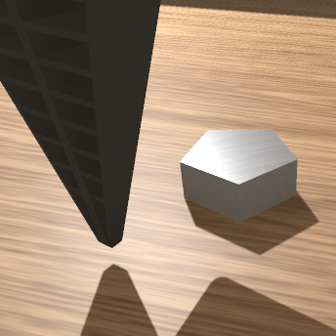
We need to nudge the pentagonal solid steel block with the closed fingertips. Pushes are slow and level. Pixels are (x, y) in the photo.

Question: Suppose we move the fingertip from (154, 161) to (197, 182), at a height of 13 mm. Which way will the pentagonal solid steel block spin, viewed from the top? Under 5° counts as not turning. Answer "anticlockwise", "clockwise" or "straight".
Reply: anticlockwise
